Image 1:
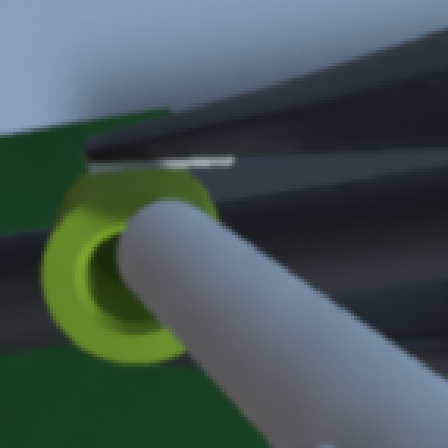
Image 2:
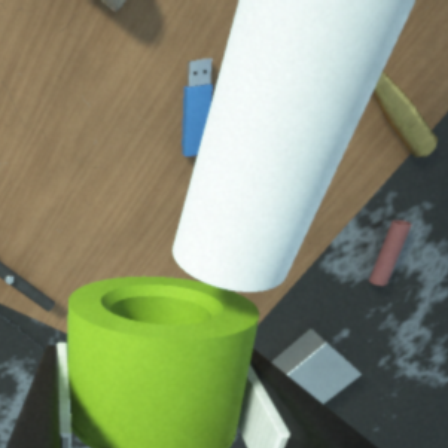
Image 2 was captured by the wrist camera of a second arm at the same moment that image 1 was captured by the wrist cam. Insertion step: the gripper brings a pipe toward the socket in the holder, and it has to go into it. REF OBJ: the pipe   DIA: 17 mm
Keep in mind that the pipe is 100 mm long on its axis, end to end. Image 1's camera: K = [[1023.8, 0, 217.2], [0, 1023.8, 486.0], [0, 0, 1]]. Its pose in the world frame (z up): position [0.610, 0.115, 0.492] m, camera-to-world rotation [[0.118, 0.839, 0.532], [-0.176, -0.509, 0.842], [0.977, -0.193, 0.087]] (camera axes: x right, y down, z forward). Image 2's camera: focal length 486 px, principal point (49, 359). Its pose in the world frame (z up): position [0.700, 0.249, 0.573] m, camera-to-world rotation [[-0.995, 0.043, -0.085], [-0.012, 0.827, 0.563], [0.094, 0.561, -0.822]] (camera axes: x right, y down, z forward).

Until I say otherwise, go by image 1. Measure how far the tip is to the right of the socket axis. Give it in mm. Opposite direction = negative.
5.4

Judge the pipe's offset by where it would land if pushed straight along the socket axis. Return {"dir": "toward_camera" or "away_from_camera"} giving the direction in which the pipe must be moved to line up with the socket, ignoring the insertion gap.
{"dir": "away_from_camera"}

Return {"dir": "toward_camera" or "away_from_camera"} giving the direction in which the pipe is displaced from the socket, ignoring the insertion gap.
{"dir": "toward_camera"}

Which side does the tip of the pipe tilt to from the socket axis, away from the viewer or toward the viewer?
Away

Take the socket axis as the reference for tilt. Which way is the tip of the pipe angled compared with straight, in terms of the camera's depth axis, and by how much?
Away from the camera, 6.0°

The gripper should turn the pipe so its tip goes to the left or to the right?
So the tip goes to the right.
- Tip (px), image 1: (167, 252)
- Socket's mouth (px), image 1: (133, 281)
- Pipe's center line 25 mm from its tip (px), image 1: (217, 296)
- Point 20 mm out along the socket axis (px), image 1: (129, 326)
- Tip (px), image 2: (228, 259)
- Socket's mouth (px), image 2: (160, 302)
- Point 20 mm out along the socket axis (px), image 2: (173, 180)
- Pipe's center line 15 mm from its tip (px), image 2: (264, 160)
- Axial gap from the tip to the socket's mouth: 9.3 mm
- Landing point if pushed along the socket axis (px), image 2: (219, 315)
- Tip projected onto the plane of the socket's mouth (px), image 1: (168, 234)

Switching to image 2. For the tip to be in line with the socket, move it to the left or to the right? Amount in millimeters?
9.7 mm left

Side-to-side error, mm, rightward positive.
9.7 mm
